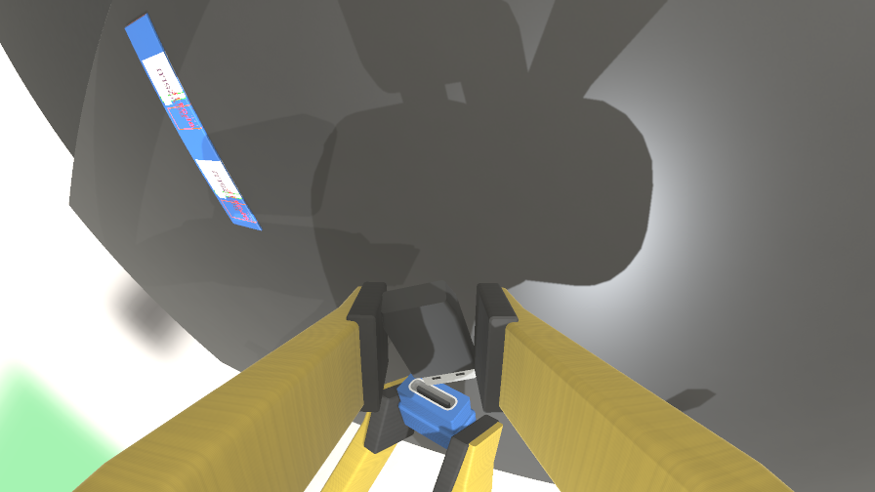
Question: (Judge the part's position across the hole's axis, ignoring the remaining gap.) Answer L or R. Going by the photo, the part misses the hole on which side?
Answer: R

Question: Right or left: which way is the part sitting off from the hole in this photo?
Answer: right

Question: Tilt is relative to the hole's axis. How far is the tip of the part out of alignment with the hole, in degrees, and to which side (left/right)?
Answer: 9 degrees, right

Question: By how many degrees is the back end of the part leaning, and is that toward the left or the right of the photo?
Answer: 9°, toward the left.

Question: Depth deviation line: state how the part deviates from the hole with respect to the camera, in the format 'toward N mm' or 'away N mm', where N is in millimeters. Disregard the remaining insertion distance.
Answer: toward 3.2 mm

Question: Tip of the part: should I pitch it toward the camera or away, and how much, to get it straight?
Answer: Toward, 5°

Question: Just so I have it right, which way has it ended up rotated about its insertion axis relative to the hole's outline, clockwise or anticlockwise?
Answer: Anticlockwise

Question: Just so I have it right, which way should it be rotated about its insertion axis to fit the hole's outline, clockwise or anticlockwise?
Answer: Clockwise

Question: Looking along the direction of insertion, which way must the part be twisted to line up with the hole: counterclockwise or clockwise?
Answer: clockwise
